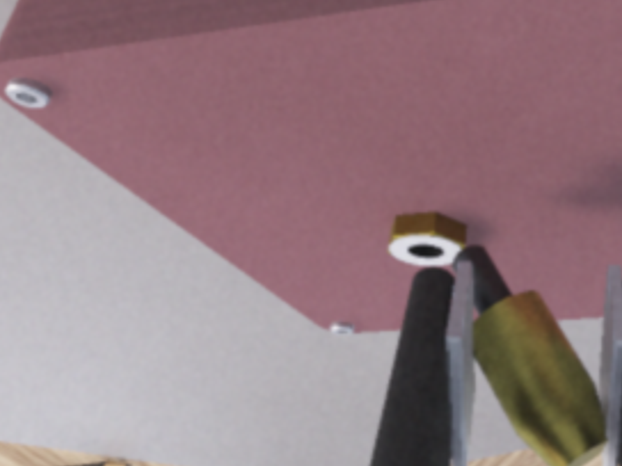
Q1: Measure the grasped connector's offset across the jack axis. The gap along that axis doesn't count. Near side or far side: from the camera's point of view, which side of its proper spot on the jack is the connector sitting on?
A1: Near side

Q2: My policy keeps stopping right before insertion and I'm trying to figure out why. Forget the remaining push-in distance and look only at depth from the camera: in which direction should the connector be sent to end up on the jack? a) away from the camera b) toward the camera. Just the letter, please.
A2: a

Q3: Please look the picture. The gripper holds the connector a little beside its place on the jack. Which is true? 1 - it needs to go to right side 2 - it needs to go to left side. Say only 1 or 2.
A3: 2

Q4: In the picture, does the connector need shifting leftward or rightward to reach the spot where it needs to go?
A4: It needs shifting leftward.

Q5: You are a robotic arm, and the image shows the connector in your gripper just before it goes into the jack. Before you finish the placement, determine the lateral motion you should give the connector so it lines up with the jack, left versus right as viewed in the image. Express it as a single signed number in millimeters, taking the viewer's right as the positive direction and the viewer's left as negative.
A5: -5.9 mm

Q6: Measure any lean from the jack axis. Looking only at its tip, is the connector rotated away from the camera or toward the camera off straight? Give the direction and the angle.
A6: Away from the camera, 6°

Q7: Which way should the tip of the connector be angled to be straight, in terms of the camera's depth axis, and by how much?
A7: Toward the camera, 6°

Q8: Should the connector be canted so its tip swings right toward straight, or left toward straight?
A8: Right

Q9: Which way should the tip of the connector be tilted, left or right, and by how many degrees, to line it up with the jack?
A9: Right, 31 degrees

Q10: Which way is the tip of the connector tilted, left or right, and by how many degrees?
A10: Left, 31 degrees
